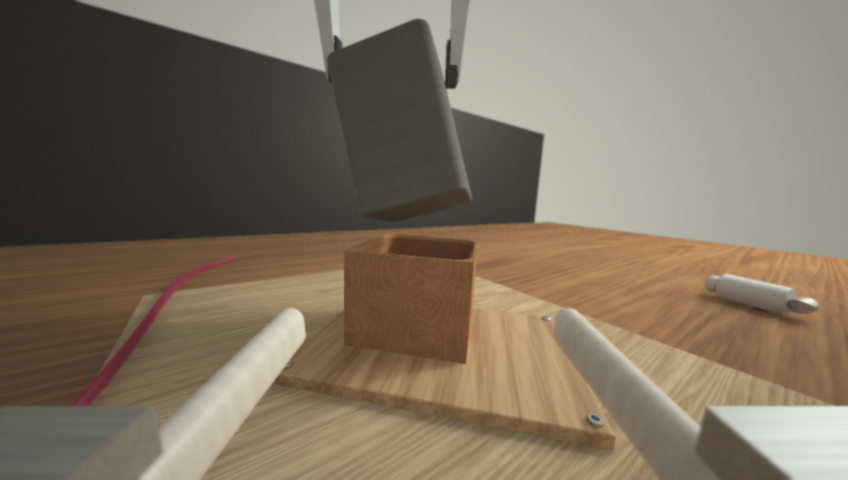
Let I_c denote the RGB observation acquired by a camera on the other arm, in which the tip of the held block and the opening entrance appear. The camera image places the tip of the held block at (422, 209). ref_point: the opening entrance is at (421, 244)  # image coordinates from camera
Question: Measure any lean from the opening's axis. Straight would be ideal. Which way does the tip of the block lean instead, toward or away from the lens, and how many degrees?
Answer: Toward the lens, 12°
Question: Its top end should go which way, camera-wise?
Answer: Toward the camera.
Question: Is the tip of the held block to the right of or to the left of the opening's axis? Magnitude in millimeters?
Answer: left, 0.1 mm
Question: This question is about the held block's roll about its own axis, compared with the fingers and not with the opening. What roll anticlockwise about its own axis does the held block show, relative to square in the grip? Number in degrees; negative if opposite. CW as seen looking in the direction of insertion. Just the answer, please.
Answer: -13
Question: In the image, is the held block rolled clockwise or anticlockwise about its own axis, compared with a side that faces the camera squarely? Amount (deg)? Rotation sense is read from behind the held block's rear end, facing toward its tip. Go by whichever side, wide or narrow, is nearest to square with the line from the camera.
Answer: clockwise, 12 degrees
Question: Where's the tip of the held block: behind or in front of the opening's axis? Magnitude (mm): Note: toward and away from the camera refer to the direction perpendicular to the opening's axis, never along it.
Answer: Hard to tell from this view: probably between 7.0 mm in front and 7.0 mm behind. I'd look again from closer, or from another side.
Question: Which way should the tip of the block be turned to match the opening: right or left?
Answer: Left
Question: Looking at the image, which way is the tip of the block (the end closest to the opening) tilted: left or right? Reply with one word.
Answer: right
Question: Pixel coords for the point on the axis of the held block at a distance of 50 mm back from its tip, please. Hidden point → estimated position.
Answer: (404, 129)
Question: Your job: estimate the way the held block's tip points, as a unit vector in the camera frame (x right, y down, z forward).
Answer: [0.22, 0.97, -0.04]
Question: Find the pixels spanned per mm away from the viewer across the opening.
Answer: 0.3
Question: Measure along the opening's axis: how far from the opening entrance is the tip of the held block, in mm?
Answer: 21.8 mm
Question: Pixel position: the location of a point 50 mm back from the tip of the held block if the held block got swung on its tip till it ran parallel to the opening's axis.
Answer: (426, 121)
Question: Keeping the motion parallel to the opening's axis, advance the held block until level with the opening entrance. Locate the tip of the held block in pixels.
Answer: (420, 244)
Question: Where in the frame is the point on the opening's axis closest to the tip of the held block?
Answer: (422, 208)
